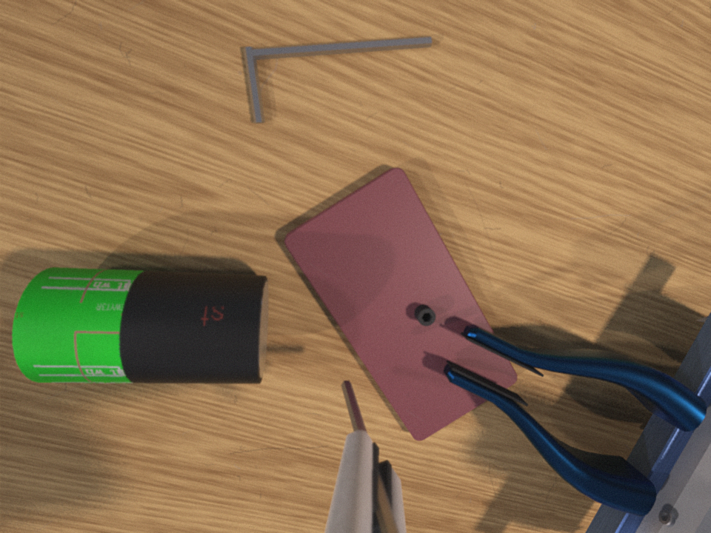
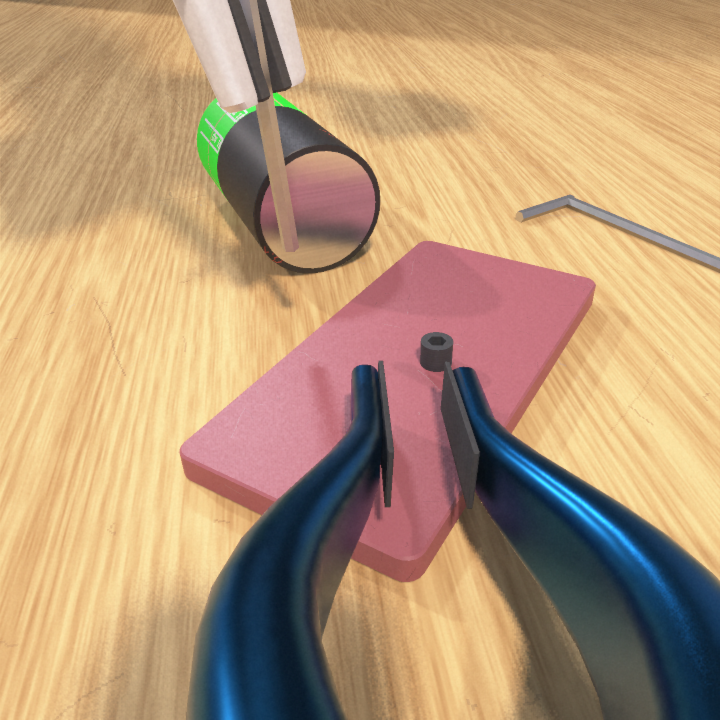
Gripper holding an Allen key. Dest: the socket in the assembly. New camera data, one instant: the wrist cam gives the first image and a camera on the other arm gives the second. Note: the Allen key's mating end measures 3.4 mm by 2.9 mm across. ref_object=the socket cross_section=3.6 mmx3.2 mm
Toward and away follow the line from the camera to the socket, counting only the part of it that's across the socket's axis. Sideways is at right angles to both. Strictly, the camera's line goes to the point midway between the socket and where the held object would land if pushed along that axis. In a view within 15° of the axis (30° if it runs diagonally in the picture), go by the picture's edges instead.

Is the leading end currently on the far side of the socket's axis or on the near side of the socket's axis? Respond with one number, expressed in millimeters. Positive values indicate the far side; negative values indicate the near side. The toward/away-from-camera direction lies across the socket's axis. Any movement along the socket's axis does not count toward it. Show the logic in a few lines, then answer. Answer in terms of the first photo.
The first photo: leading end at (346, 384), socket at (426, 317)
The second photo: leading end at (291, 248), socket at (437, 340)
Let g be the gap along the axis, d the offset away from the first photo's camera, and s the offset to the right in the first photo
s ≈ -33.3 mm
In the first photo it looks -1.3 mm out along the axis: 0.42 g + 0.87 d + 0.25 s = -1.3
In the second photo it looks 17.1 mm out along the axis: 0.83 g - 0.49 d - 0.28 s = 17.1
Solving: g = 11.0 mm, d = 2.8 mm
=> 2.8

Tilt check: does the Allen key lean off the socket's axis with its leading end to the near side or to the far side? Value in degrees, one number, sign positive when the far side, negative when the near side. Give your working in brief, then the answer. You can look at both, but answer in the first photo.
If it were straight, the Allen key would be seen about 28° from end-on
It's seen about 35° from end-on
Its back end leans 35 - 28 = 7° to the far side, so its leading end points to the near side
=> -7

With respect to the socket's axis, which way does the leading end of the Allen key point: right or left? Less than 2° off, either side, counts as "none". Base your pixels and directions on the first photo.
none

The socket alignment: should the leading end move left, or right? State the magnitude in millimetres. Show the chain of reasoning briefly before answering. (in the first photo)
Leading end at (346, 384), socket at (426, 317)
Gap along the axis ≈ 11.1 mm
Pushed straight in, it lands at (342, 368)
Its miss has a component of 98.1 px left
Scale that way ≈ 2.94 px/mm
Offset = 98.1 / 2.94 = 33.4 mm
=> right, 33.4 mm
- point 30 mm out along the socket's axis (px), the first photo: (459, 353)
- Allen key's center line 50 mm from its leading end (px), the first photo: (388, 527)
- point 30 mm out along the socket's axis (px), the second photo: (445, 189)
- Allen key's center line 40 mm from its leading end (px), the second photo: (253, 40)
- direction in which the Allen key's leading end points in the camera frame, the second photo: [0.08, 0.74, 0.67]
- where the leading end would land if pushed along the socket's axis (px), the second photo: (295, 296)

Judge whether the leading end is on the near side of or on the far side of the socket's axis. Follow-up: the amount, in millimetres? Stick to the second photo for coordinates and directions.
far side, 17.9 mm

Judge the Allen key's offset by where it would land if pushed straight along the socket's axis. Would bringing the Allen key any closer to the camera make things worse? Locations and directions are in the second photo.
No
